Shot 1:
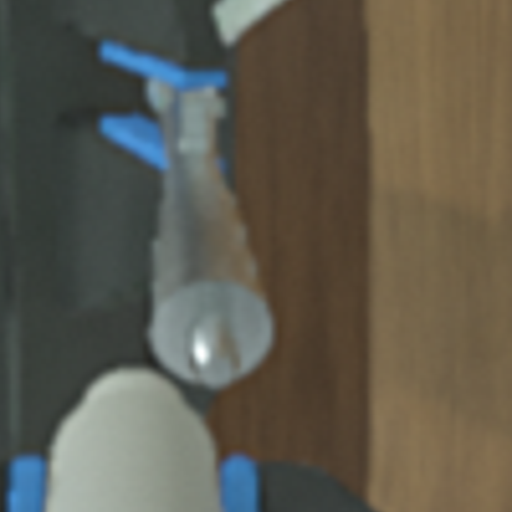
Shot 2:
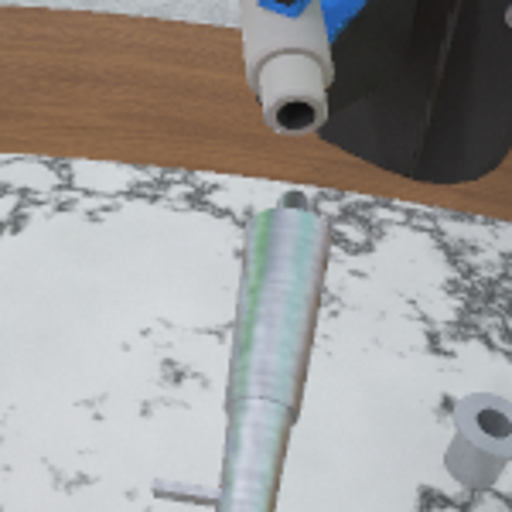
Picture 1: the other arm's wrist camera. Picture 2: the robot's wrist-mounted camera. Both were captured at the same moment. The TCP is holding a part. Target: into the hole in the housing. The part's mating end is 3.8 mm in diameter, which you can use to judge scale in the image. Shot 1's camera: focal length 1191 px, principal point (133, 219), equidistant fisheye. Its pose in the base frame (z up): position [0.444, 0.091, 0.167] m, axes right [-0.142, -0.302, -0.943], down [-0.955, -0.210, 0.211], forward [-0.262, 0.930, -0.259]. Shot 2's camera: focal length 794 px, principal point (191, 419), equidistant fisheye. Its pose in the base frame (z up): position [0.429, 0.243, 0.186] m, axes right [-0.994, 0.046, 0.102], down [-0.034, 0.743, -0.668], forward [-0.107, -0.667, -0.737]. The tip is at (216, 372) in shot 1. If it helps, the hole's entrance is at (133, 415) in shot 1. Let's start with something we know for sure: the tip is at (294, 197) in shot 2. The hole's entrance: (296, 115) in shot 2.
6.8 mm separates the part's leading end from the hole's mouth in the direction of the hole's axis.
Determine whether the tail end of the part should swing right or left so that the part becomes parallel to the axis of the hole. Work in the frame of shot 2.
right

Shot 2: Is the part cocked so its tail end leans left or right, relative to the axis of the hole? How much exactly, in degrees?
11 deg left

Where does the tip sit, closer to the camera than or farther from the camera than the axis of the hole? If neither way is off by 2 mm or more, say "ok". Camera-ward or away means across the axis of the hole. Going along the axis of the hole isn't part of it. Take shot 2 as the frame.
farther

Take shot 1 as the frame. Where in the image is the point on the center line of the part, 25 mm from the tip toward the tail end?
(198, 221)

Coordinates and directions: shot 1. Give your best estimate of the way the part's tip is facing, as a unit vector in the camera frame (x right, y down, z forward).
[0.00, 0.45, -0.90]

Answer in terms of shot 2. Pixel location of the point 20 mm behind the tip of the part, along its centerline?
(271, 351)

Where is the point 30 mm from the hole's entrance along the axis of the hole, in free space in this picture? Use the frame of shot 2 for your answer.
(324, 352)

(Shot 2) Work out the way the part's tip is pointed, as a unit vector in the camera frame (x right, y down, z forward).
[0.18, -0.90, 0.40]

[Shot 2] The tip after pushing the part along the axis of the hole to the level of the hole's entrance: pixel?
(289, 153)

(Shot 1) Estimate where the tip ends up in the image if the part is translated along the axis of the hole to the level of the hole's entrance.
(222, 410)
